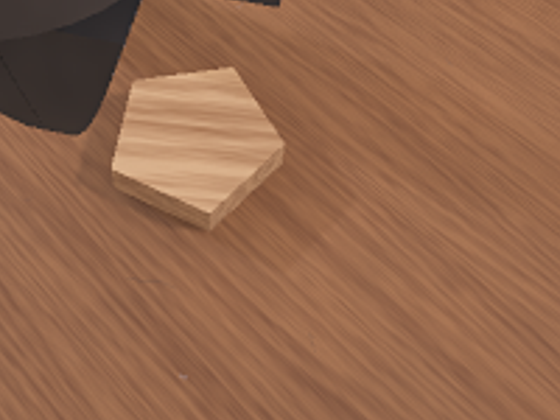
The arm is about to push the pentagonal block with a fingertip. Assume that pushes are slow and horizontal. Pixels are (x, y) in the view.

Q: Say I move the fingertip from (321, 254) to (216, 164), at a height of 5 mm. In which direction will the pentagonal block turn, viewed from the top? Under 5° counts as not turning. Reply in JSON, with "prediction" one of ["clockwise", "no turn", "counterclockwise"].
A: {"prediction": "no turn"}
